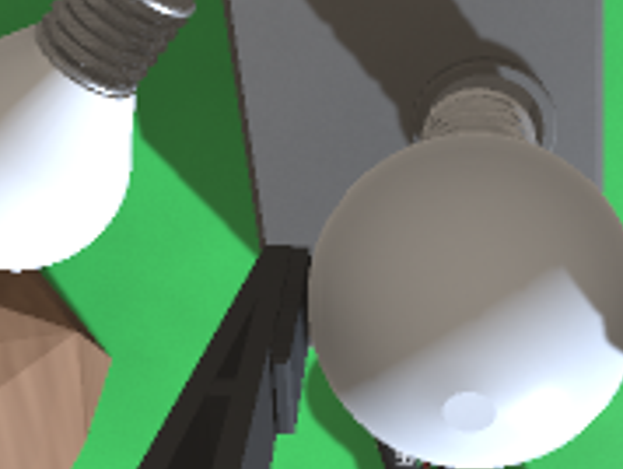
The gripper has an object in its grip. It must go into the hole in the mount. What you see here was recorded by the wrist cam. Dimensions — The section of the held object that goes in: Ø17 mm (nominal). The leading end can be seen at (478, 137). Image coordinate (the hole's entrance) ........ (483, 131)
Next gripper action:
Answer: Tilt the object's rear end 4 deg right and 5 deg to the near side, pivoting on its leading end. Shift the object 0.8 mm right. Then slide it straight in.
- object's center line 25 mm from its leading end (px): (475, 231)
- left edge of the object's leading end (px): (426, 141)
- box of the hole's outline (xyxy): [424, 74, 543, 185]
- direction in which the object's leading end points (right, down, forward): [0.06, -0.52, 0.85]
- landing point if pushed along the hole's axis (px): (477, 129)
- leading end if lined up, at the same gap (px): (484, 139)
